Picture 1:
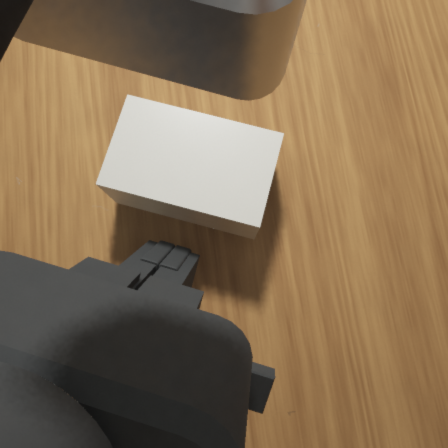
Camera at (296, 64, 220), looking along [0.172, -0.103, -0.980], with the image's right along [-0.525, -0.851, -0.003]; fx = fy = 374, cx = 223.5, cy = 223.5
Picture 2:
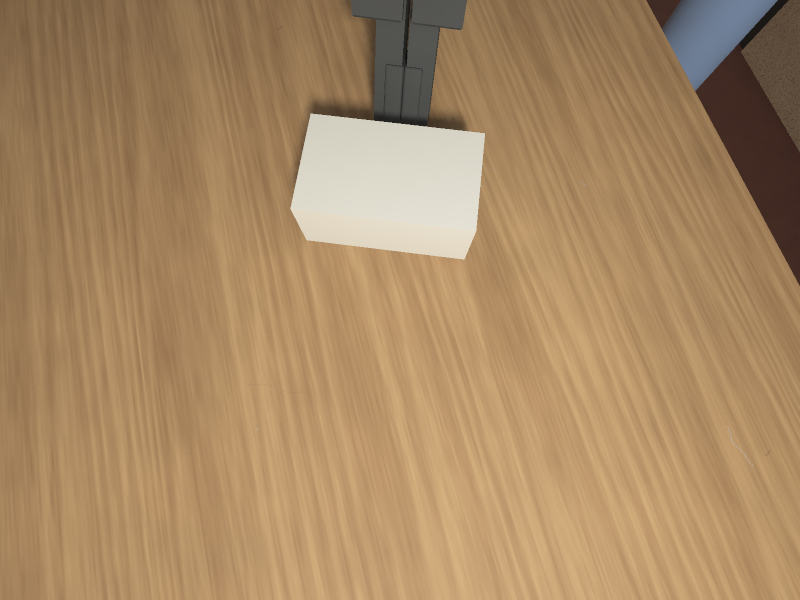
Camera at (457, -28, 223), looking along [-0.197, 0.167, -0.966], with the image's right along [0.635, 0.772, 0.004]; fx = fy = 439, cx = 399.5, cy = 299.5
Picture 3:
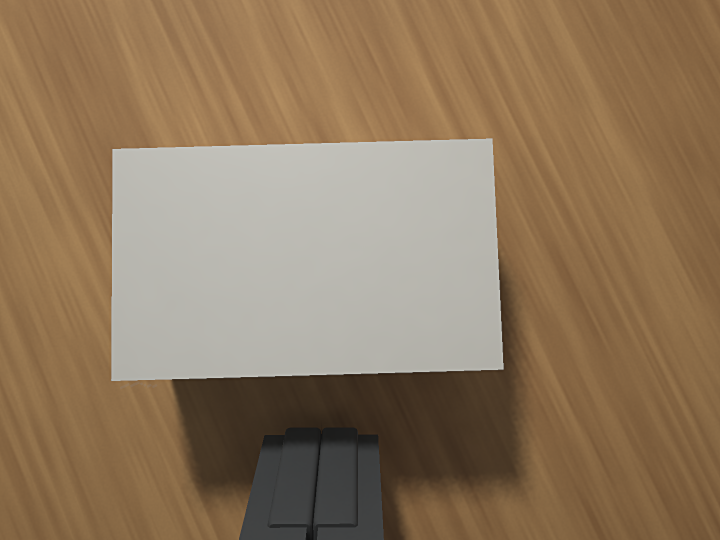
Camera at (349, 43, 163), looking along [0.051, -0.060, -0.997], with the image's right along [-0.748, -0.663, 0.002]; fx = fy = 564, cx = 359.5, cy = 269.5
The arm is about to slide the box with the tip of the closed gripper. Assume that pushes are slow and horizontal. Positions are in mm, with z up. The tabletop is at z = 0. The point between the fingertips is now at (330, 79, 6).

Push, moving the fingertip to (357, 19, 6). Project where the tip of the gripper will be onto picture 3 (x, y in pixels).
(393, 234)

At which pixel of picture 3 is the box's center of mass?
(312, 264)

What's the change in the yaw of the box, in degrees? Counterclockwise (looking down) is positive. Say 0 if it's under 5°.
27
